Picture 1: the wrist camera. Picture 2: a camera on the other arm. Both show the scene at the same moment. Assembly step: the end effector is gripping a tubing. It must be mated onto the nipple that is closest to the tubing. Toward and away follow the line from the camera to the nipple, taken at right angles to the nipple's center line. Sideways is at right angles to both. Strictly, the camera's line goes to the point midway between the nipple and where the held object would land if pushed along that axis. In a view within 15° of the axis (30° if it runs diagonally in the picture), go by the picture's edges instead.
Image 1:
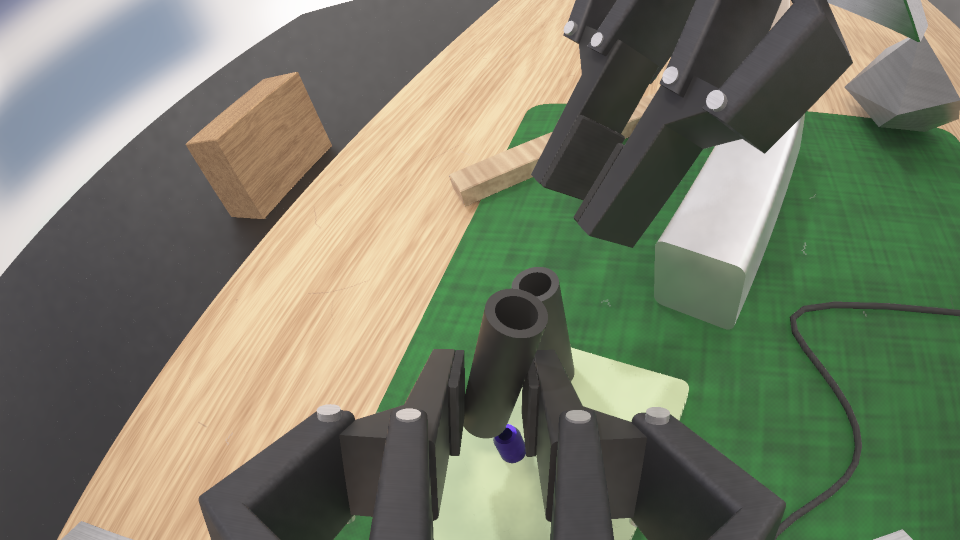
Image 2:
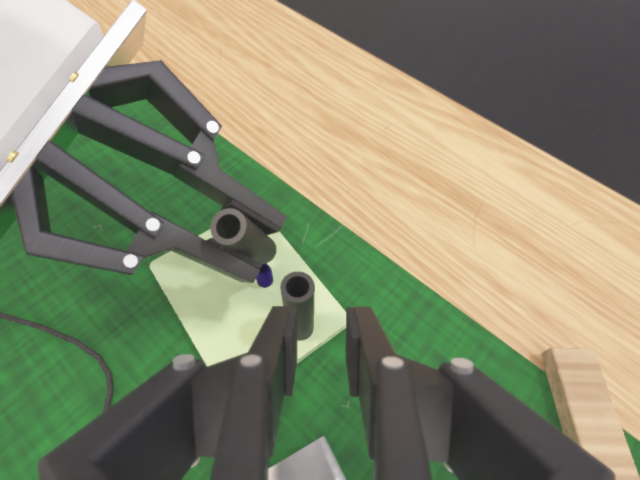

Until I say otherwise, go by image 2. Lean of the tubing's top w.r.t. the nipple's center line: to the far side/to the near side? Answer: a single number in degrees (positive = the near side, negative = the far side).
18
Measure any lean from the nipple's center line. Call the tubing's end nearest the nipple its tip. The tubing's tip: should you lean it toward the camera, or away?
toward
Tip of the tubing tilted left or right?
Right
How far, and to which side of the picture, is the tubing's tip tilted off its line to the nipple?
13° to the right
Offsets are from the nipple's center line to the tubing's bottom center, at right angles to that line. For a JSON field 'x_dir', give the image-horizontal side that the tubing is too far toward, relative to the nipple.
right
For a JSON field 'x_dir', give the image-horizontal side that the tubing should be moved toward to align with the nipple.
left
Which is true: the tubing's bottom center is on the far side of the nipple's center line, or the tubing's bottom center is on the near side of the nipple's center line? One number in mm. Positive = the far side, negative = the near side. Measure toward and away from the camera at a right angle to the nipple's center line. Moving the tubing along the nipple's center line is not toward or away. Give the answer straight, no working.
3.0
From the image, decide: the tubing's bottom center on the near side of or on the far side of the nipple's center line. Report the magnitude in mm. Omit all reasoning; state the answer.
3.0 mm to the far side
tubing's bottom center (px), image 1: x=484, y=417
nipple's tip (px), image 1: x=505, y=433
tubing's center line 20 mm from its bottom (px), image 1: x=495, y=381
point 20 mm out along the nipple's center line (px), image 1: x=490, y=403
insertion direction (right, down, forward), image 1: [0.24, 0.69, 0.69]
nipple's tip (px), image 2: x=262, y=268
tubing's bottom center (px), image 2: x=262, y=250
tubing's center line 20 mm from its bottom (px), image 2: x=250, y=241
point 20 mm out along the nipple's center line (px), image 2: x=257, y=247
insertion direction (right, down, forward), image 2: [0.00, 0.52, 0.85]
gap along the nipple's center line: 12.2 mm
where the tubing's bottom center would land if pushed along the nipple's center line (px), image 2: x=265, y=262
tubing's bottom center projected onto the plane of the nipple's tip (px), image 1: x=493, y=435
